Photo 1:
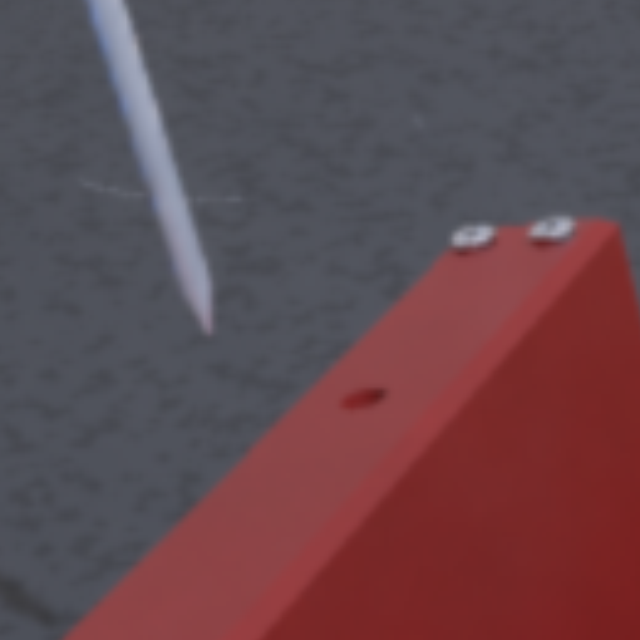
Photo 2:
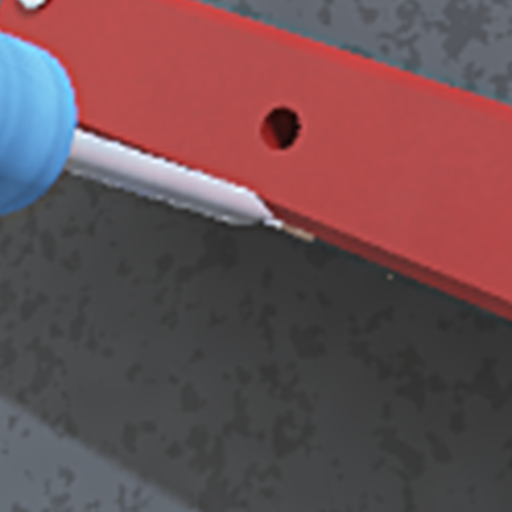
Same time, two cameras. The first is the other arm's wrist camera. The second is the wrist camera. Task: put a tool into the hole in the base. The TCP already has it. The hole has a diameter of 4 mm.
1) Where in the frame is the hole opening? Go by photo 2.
[280, 128]
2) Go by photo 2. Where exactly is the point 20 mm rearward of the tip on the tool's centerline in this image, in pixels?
[134, 171]
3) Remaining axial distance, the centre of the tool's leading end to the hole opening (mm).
10.1 mm
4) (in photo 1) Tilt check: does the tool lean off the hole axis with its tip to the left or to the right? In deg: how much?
0.0°
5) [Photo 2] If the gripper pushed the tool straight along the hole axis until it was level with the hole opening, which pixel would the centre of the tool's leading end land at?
[325, 234]
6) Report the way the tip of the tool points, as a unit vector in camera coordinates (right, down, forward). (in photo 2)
[0.56, 0.23, 0.79]
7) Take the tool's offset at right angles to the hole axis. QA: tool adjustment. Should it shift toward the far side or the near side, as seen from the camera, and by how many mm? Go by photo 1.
Far side, 2.7 mm
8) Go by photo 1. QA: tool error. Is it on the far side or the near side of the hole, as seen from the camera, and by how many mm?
Near side, 2.7 mm
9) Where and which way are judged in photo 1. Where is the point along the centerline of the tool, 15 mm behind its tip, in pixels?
[153, 157]
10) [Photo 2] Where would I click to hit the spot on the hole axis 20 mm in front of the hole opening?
[160, 77]
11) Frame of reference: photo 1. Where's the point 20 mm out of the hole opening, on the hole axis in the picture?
[296, 171]
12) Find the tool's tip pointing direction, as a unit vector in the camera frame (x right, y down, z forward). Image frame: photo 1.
[0.25, 0.91, 0.34]
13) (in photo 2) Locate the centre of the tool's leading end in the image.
[269, 216]
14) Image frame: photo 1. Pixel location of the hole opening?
[363, 398]
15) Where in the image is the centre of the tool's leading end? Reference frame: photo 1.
[208, 334]
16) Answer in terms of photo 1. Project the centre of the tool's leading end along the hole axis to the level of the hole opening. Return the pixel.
[244, 448]
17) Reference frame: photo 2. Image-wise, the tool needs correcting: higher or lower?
Higher
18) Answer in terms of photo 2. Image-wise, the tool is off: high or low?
Low
